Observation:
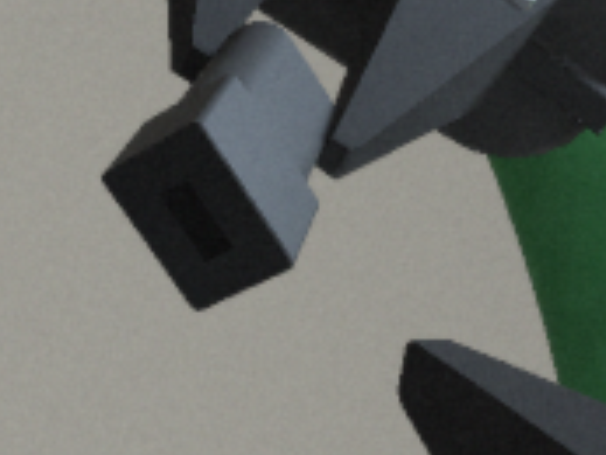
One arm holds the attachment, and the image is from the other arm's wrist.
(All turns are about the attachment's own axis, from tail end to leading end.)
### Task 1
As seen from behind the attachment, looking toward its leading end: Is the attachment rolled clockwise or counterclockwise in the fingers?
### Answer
counterclockwise
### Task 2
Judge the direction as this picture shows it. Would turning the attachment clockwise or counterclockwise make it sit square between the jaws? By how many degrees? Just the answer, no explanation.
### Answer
25 degrees counterclockwise
